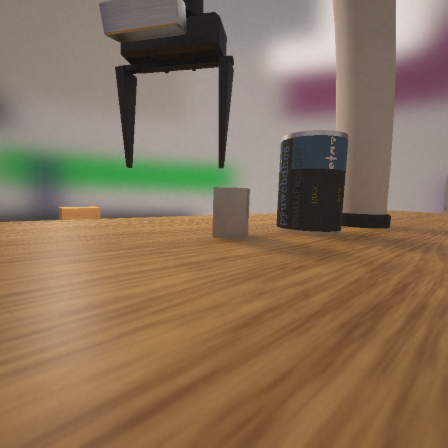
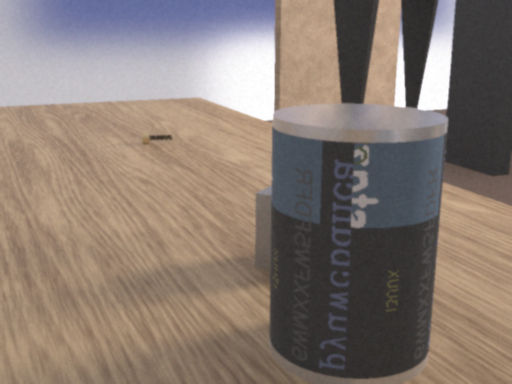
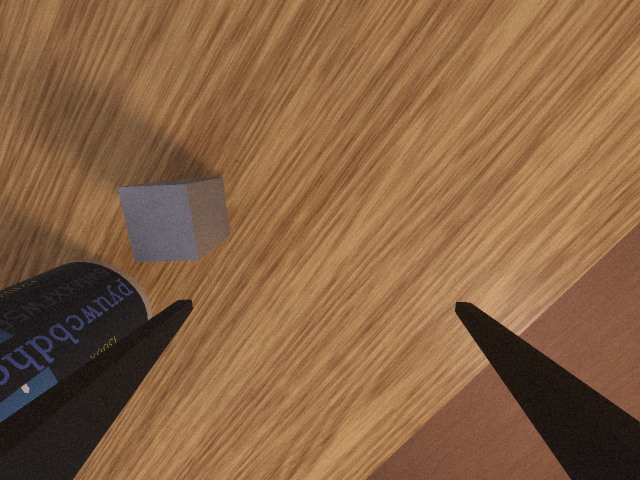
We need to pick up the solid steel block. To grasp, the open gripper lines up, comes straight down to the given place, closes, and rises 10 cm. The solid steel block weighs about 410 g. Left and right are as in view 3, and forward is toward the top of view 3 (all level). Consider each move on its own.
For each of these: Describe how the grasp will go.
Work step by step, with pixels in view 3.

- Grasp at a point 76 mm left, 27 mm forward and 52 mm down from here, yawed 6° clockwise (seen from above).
Open fingertips: [92, 205] and [283, 227]
Their height above the table: 18 mm
Way in: clear.
The fingers overlap it by 30 mm from their tips.
Width at the pads: 32 mm
Once gripped, the pads press on it about 10° from head-on.
Weight: about 410 g
Center of mass: [183, 214], 2 mm horizontally from the middle of where it's gripped
The pads can hold that.
Answer: It's held firmly, and lifts cleanly.

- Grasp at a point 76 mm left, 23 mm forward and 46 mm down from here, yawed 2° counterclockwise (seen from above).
Open fingertips: [87, 227] and [283, 222]
Their height above the table: 24 mm
Way in: clear.
The fingers overlap it by 23 mm from their tips.
Width at the pads: 30 mm
Once gripped, the pads press on it head-on.
Weight: about 410 g
Center of mass: [183, 214], 5 mm horizontally from the middle of where it's gripped
The pads can hold that.
Answer: It's held firmly, and lifts cleanly.

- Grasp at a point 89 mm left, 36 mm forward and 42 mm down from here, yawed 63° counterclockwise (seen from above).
Open fingertips: [122, 286] and [187, 100]
Their height above the table: 28 mm
Way in: clear.
The fingers overlap it by 19 mm from their tips.
They meet a corner or a slope.
That's too steep for friction to hold.
Answer: It slips out as the fingers close.
